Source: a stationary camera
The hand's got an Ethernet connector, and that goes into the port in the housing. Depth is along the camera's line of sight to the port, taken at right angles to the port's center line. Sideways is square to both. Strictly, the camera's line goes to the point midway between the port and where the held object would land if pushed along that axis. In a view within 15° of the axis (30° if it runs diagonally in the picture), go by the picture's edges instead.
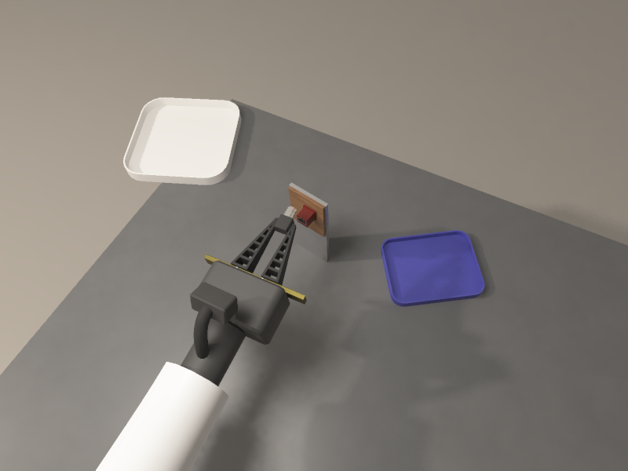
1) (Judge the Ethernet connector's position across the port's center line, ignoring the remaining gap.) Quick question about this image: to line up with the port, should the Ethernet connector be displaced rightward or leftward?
It should be displaced rightward.

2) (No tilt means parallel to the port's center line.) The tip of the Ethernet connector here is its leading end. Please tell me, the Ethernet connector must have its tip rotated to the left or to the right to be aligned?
To the right.

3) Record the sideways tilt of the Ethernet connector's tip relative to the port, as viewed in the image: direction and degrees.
Left, 12°

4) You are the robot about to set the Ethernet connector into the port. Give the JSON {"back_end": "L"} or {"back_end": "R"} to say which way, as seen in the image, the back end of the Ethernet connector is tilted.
{"back_end": "R"}

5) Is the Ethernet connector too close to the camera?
Yes.

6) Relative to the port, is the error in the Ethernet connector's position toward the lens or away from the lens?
Toward the lens

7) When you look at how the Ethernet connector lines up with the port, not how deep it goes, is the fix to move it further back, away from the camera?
Yes
